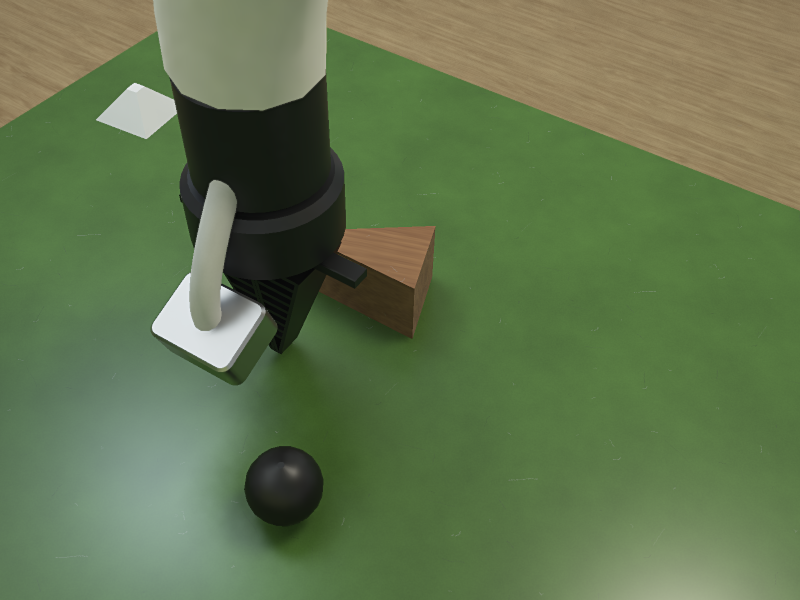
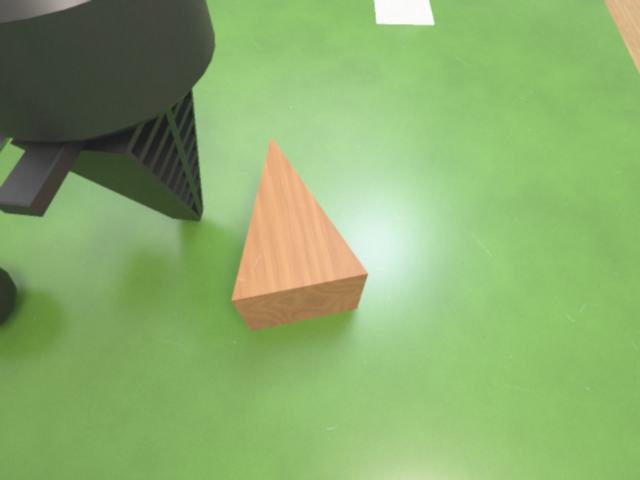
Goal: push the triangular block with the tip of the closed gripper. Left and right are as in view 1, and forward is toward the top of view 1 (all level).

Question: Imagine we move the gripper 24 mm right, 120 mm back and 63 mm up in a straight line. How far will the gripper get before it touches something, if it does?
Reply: All the way
